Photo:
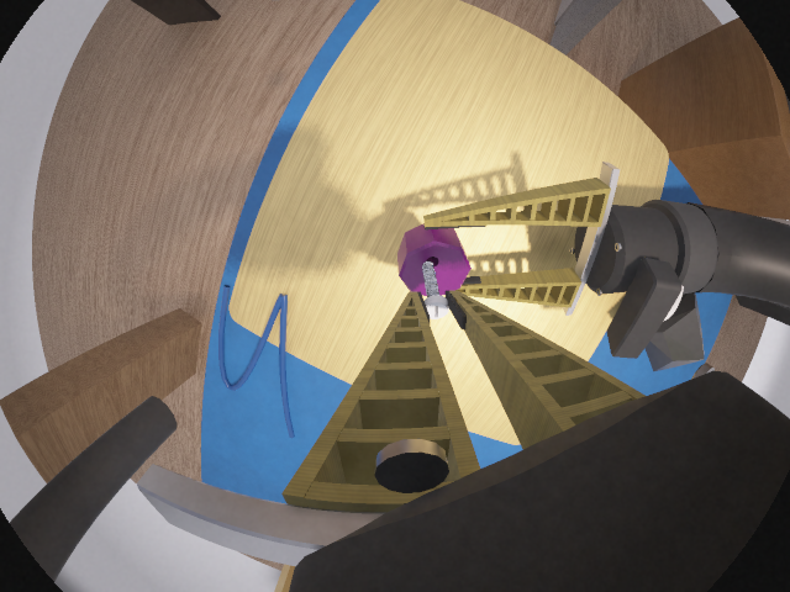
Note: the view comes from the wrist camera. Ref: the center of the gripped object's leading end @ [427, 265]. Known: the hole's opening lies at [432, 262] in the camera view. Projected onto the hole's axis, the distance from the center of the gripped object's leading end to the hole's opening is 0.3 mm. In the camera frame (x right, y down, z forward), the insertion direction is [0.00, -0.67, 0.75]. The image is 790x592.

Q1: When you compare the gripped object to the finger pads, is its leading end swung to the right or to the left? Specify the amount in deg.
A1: 0.7° left
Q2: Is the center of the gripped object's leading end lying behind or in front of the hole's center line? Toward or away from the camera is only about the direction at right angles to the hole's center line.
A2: behind
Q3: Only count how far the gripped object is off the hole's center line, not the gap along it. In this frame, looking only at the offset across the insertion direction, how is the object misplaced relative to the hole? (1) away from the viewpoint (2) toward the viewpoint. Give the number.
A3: 1
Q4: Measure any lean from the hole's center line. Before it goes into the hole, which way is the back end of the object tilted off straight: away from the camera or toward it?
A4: The back end is tilted 2.3° away from the camera.
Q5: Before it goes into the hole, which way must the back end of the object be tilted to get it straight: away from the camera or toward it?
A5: The back end must be tilted 2.3° toward the camera.
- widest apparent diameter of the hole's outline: 13 px
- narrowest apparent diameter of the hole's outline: 10 px
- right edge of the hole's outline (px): [438, 260]
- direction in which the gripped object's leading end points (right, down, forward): [-0.01, -0.69, 0.72]
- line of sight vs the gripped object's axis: 40.9°
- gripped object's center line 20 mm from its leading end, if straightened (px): [432, 292]
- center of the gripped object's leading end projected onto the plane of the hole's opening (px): [427, 265]
